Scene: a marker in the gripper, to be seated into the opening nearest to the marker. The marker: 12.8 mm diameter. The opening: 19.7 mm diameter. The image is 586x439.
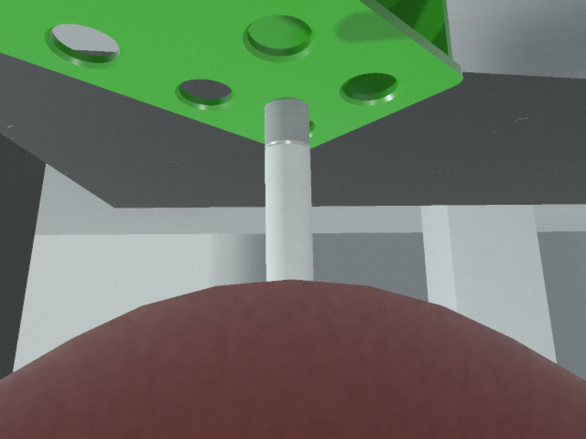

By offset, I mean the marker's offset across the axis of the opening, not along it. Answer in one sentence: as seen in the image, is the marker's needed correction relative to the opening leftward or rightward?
Its needed correction is leftward.
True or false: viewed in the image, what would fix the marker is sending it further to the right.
False
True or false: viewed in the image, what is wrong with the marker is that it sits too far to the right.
True
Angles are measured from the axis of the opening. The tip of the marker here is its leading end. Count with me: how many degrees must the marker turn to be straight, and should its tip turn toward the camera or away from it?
7 degrees, away from the camera.
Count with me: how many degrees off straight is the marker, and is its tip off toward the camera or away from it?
7 degrees, toward the camera.
